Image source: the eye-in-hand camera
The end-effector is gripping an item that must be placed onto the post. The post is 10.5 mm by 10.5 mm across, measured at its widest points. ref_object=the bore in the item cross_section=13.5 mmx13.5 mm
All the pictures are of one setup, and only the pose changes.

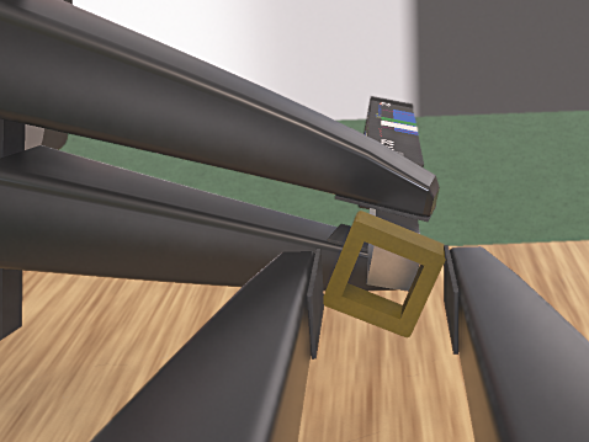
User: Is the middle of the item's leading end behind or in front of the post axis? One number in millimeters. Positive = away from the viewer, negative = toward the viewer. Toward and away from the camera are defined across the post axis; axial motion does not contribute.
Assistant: -0.4

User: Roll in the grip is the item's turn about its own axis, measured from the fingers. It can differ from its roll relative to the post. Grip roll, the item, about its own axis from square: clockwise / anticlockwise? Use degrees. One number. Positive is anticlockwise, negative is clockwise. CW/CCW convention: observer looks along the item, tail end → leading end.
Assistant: -23.2

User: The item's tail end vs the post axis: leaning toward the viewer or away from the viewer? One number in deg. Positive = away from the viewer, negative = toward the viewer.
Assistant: -1.5

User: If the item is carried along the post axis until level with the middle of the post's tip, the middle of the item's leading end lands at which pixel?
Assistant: (385, 265)

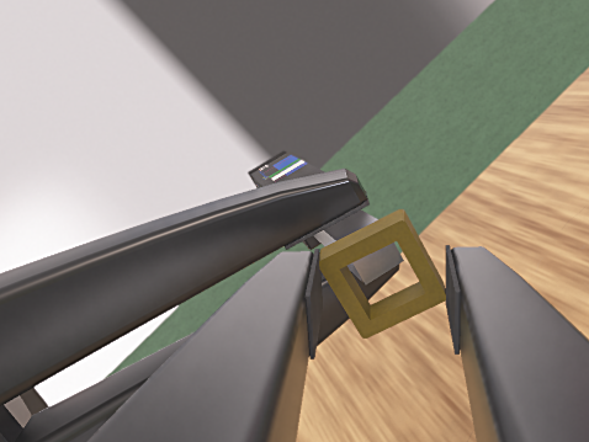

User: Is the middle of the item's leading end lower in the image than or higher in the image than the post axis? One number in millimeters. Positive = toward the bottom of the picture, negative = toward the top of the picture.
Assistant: 1.9

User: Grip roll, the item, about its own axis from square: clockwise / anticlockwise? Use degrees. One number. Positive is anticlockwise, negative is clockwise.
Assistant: 26.3

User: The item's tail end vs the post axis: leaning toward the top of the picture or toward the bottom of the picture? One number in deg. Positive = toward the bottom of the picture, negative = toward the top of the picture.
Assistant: 9.7

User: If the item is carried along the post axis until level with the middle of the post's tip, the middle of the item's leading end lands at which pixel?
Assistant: (375, 261)

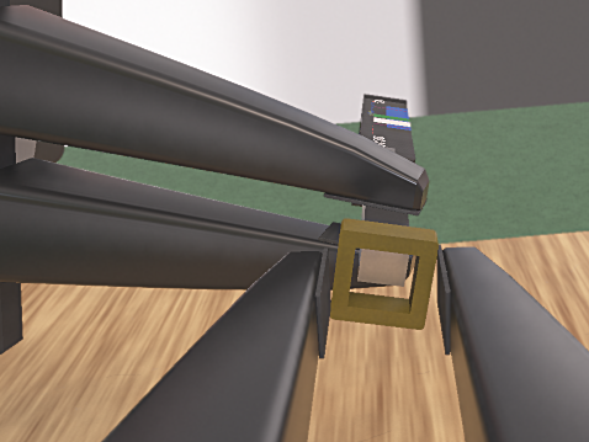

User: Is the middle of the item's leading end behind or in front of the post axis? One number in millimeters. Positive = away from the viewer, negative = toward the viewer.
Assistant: 1.0

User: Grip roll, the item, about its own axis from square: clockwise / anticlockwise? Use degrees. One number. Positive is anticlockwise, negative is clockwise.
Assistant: -9.5

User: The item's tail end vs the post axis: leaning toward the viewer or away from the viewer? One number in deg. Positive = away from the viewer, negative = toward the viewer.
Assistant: 0.0

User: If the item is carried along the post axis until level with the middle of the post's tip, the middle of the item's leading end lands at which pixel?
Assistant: (383, 266)

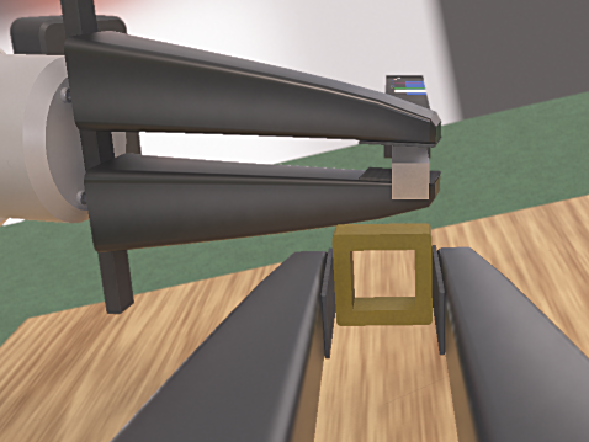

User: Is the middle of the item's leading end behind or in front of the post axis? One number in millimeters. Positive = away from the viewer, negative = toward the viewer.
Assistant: 5.2

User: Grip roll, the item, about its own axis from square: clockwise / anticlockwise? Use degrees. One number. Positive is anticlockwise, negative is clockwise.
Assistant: -0.1

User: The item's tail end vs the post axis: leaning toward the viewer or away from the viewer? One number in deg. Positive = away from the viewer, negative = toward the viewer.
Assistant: -1.6

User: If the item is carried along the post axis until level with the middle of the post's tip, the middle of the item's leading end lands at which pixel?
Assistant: (386, 199)

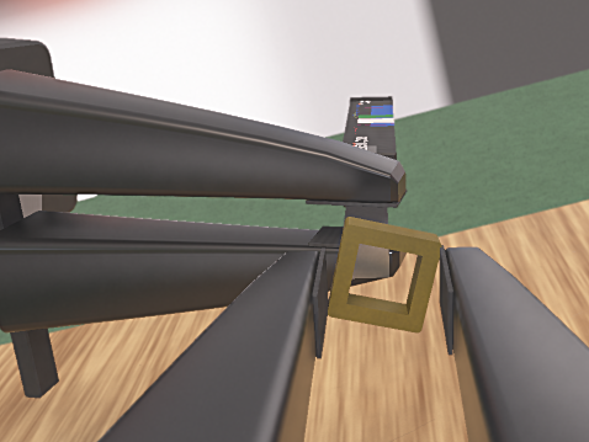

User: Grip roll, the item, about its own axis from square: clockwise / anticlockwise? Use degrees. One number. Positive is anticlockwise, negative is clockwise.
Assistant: -13.9

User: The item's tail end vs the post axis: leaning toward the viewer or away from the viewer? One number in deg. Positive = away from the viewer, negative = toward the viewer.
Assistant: -6.5

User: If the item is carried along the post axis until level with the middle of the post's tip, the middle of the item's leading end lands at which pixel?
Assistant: (382, 256)

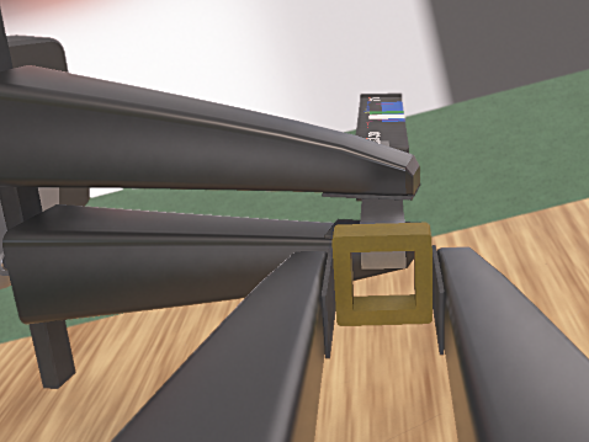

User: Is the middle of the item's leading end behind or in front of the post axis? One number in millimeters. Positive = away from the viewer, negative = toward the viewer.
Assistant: 0.0

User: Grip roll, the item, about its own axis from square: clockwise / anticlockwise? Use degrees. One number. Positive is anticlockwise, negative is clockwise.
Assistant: 0.0

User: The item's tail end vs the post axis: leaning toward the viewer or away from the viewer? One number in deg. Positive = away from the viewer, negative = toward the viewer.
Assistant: 0.0

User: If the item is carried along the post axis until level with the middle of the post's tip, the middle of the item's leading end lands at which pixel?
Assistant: (383, 248)

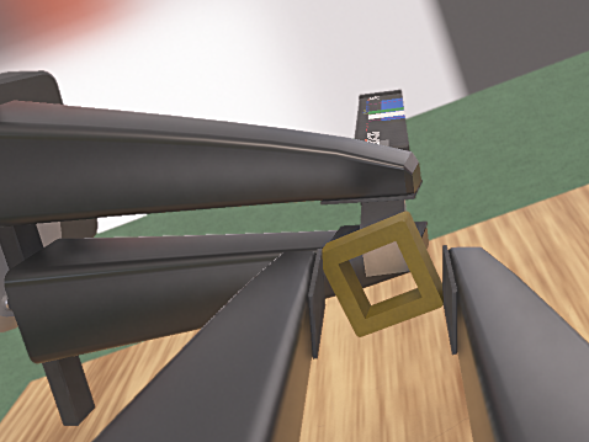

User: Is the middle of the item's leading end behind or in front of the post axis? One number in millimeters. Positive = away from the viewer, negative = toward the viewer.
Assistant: 2.4

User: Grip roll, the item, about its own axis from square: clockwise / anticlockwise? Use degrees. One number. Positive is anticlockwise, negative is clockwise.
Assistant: 23.3

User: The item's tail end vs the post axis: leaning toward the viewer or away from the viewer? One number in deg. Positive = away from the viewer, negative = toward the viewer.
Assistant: -2.9

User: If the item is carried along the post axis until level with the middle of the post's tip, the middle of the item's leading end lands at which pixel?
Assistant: (385, 262)
